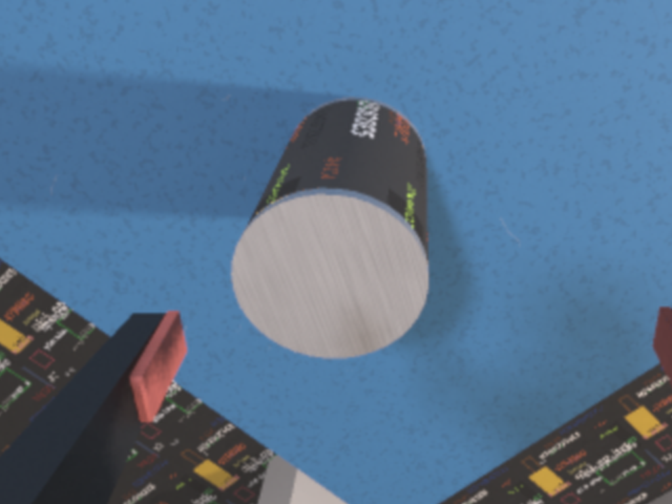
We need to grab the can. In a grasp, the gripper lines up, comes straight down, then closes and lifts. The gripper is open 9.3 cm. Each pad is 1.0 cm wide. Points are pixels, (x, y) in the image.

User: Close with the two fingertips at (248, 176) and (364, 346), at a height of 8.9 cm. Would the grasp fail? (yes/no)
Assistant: no
